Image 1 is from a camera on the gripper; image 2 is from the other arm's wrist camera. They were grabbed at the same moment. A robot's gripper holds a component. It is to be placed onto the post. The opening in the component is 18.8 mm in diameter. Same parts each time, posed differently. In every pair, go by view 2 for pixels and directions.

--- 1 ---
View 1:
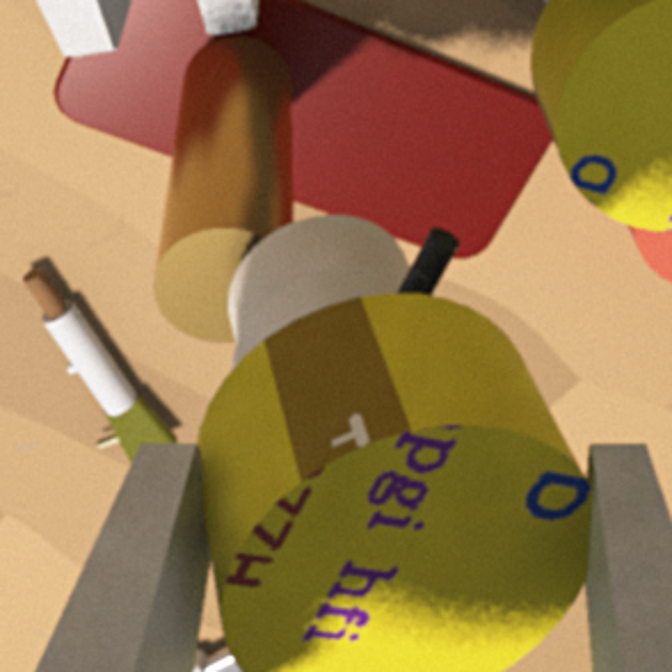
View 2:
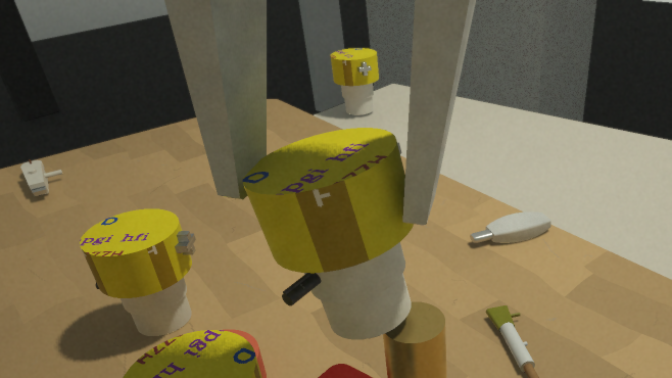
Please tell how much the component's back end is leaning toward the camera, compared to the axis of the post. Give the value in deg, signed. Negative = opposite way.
-3

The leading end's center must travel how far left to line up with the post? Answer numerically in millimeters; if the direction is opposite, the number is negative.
-12

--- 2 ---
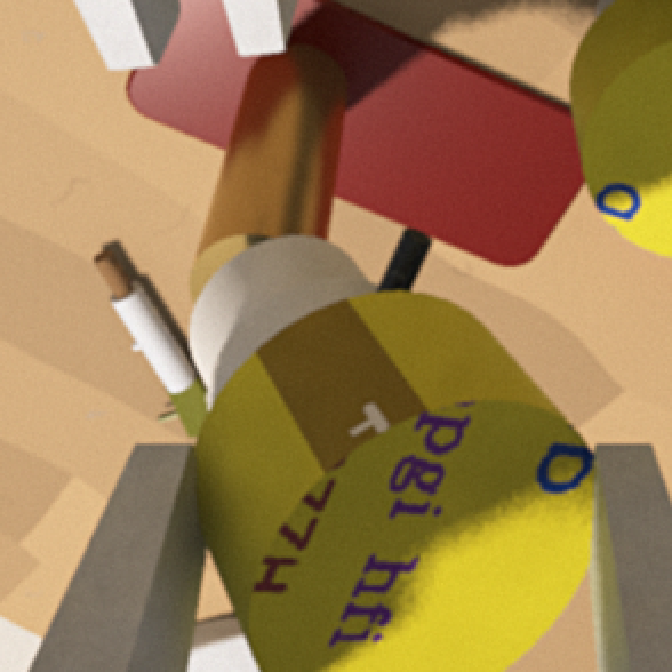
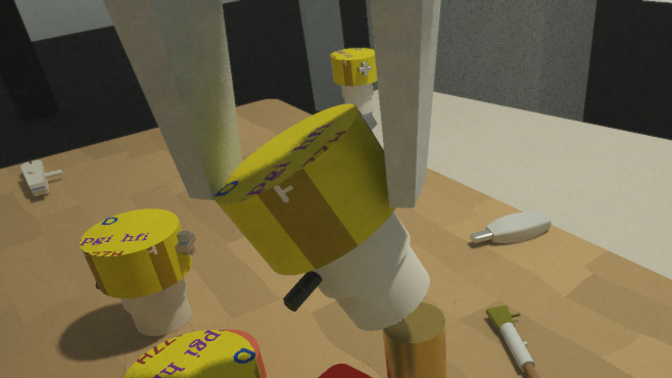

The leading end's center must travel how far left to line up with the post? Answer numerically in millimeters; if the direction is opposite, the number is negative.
-6
